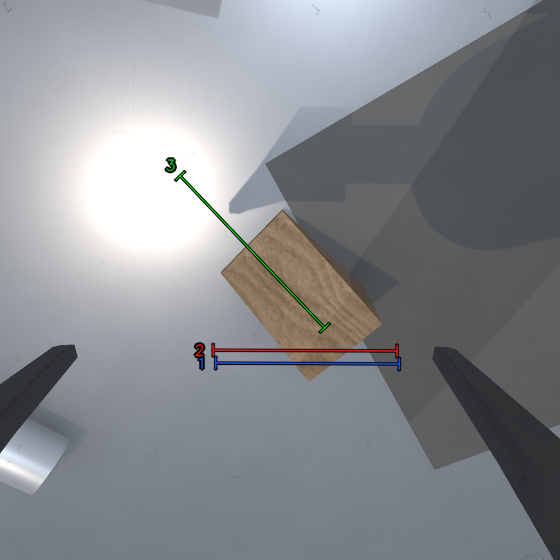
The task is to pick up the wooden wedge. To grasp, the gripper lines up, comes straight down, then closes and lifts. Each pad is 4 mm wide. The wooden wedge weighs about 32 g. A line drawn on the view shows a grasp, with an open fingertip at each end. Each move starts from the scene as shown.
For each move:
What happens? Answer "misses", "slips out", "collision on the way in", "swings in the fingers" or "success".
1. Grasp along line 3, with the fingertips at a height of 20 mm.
collision on the way in
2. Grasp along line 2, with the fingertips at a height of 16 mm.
slips out
